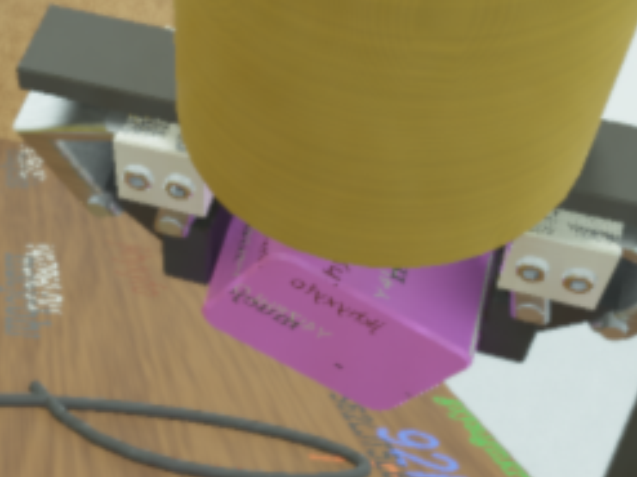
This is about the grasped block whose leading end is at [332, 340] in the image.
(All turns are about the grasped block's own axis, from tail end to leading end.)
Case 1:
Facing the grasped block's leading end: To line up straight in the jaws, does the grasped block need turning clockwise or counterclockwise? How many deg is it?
Counterclockwise, 29°

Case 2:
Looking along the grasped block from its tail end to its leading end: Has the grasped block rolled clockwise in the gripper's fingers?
No
